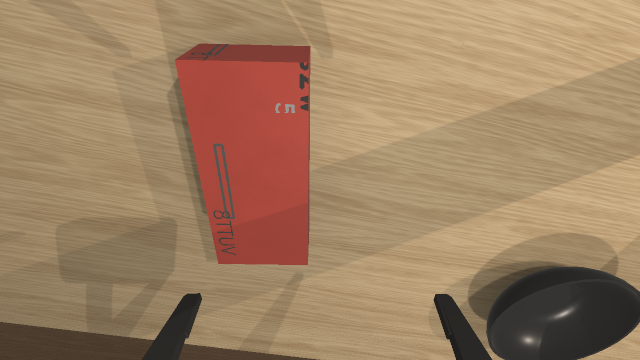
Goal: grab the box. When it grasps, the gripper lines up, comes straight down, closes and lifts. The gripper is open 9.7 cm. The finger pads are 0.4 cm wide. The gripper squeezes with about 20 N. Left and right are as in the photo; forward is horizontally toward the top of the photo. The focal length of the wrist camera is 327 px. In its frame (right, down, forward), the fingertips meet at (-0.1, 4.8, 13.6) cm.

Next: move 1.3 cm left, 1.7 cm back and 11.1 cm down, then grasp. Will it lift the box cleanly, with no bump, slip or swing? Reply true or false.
false
